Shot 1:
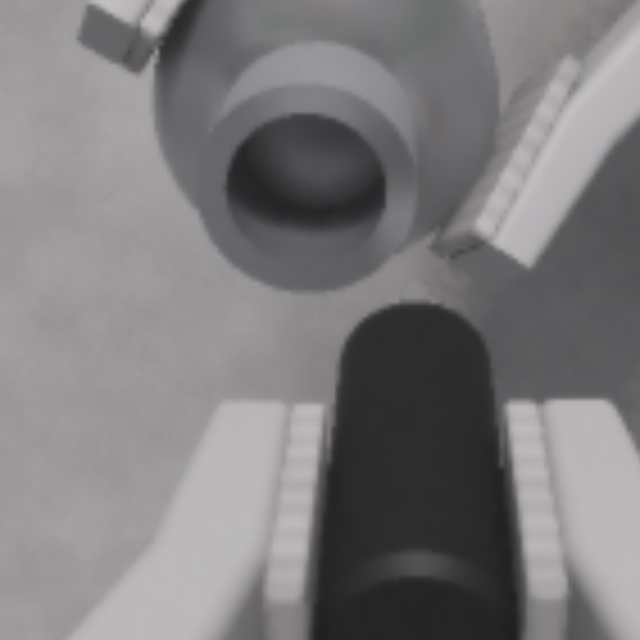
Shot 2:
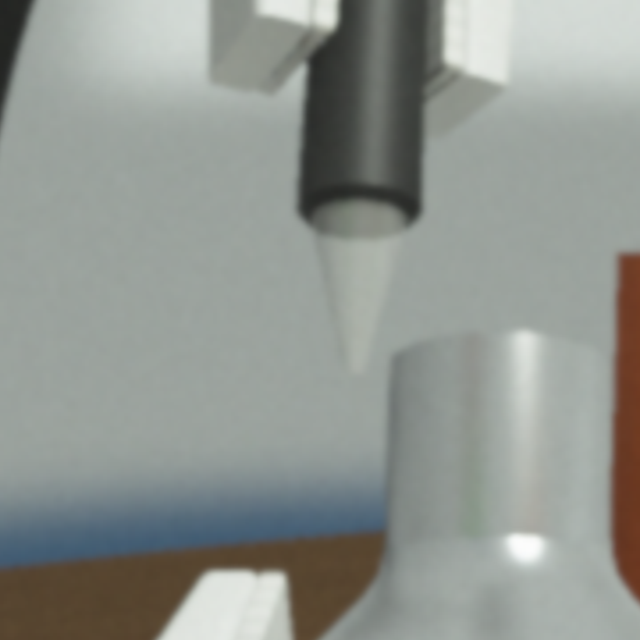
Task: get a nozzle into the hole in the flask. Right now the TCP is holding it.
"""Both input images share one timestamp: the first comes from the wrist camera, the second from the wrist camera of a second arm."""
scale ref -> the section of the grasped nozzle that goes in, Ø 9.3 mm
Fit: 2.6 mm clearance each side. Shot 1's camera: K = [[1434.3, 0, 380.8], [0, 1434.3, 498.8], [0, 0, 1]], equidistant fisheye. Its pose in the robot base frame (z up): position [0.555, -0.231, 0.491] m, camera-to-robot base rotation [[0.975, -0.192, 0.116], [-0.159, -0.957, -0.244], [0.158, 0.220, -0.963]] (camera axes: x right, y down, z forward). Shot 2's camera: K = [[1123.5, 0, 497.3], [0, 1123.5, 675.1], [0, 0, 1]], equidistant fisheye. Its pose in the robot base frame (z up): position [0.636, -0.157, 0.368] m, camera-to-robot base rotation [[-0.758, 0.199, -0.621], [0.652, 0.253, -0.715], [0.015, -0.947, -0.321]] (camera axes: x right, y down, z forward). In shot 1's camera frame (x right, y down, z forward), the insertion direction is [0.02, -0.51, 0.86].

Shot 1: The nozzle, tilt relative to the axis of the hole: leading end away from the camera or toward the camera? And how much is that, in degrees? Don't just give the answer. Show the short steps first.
Leading end at (414, 291)
50 mm back along its center line: (415, 600)
If it were straight, that would be at (415, 600)
The difference has a component of 0.0 px toward the camera
At about 13.42 px/mm, that's 0.0 / 13.42 = 0.0 mm
Its rear end leans asin(0.0 / 50) = 0° that way
=> 0°

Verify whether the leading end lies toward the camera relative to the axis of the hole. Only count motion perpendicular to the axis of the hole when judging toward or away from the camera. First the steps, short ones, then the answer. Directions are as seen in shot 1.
Shot 1: leading end at (414, 291), hole at (305, 190)
Shot 2: leading end at (353, 376), hole at (497, 367)
Let g be the gap along the axis, d the offset away from shot 1's camera, and s the offset to the right in shot 1
s ≈ 10.7 mm
In shot 1 it looks 7.0 mm out along the axis: 0.32 g + 0.94 d - 0.12 s = 7.0
In shot 2 it looks -0.7 mm out along the axis: 0.96 g - 0.26 d + 0.14 s = -0.7
Solving: g = 0.1 mm, d = 8.8 mm
=> no

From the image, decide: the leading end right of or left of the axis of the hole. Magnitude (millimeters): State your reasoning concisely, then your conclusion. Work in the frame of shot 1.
Leading end at (414, 291), hole at (305, 190)
Gap along the axis ≈ 0.1 mm
Pushed straight in, it lands at (414, 291)
Its miss has a component of 117.4 px right
Scale that way ≈ 11.01 px/mm
Offset = 117.4 / 11.01 = 10.7 mm
=> right, 10.7 mm
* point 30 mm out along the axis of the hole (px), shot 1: (277, 323)
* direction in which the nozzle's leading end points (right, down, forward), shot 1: [0.02, -0.51, 0.86]
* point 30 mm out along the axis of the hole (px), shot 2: (497, 86)
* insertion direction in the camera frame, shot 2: [0.00, 1.00, -0.03]
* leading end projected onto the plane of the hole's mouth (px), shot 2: (353, 377)

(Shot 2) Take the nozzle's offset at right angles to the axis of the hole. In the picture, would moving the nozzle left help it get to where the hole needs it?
No
